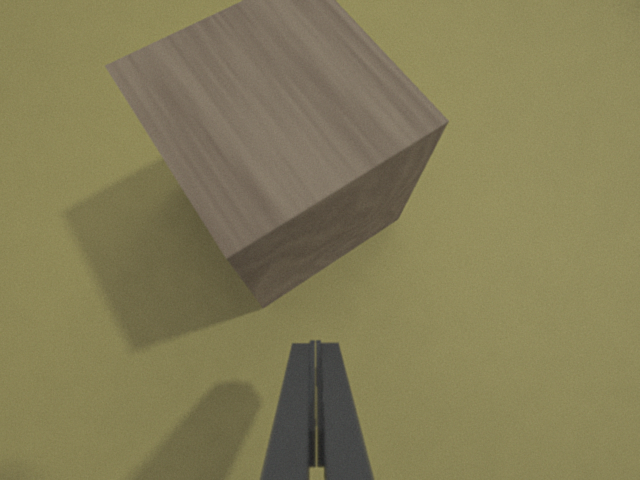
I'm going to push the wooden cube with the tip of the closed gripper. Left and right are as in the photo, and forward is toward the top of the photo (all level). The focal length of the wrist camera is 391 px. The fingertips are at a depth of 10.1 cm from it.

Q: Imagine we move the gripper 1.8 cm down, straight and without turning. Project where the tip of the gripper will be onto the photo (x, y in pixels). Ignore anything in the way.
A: (315, 358)

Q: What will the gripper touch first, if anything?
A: Nothing

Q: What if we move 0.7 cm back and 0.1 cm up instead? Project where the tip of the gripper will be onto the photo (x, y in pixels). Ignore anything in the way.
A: (315, 383)
